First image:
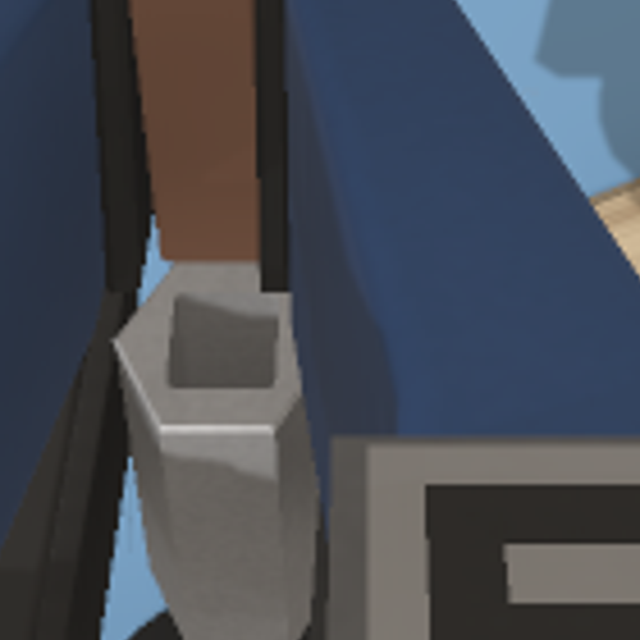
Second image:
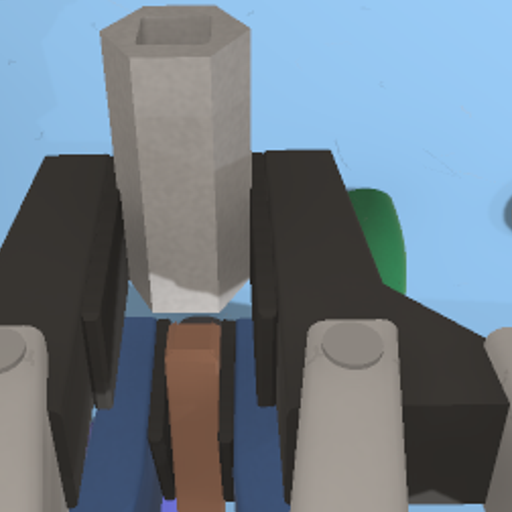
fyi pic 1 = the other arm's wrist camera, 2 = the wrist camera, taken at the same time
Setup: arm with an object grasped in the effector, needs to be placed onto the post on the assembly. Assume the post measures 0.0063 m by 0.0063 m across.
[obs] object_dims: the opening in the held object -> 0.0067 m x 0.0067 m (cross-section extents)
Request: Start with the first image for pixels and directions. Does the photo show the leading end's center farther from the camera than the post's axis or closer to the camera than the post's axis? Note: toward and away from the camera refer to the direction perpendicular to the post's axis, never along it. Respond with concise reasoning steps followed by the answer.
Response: The first image: leading end at (223, 339), post at (218, 226)
The second image: leading end at (189, 278), post at (192, 336)
Let g be the gap along the axis, d the offset away from the first image's camera, and s the offset to the right in the first image
s ≈ -0.2 mm
In the first image it looks 6.9 mm out along the axis: 0.59 g - 0.81 d = 6.9
In the second image it looks 6.4 mm out along the axis: 0.72 g + 0.67 d + 0.16 s = 6.4
Solving: g = 10.0 mm, d = -1.2 mm
=> closer
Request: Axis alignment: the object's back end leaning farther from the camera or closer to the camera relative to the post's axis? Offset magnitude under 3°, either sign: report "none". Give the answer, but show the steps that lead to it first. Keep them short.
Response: Leading end at (223, 339)
20 mm back along its center line: (238, 502)
If it were straight, that would be at (237, 504)
The difference has a component of 1.8 px farther from the camera
At about 13.72 px/mm, that's 1.8 / 13.72 = 0.1 mm
Its back end leans asin(0.1 / 20) = 0° that way
=> none
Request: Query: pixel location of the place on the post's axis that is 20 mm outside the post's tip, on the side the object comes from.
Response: (233, 410)
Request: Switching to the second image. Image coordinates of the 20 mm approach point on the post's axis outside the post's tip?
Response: (185, 198)
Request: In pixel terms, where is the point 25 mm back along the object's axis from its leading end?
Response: (177, 74)
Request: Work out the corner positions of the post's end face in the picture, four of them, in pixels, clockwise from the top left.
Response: (172, 321), (215, 321), (213, 352), (169, 352)
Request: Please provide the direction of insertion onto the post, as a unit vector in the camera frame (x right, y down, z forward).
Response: [0.03, 0.83, 0.56]
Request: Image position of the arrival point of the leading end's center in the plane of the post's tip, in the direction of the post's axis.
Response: (192, 343)
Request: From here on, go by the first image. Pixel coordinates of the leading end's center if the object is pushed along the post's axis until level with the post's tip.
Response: (215, 243)
